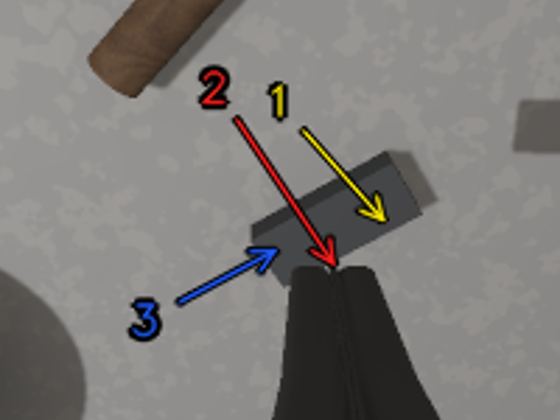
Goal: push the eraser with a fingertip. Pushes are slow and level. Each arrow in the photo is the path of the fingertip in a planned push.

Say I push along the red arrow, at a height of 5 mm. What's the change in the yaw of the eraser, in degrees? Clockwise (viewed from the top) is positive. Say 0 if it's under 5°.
-58

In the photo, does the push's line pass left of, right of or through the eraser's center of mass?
Left of it

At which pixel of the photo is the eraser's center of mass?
(334, 219)

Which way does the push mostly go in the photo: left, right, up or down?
down

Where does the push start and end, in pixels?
From (236, 119) to (333, 263)
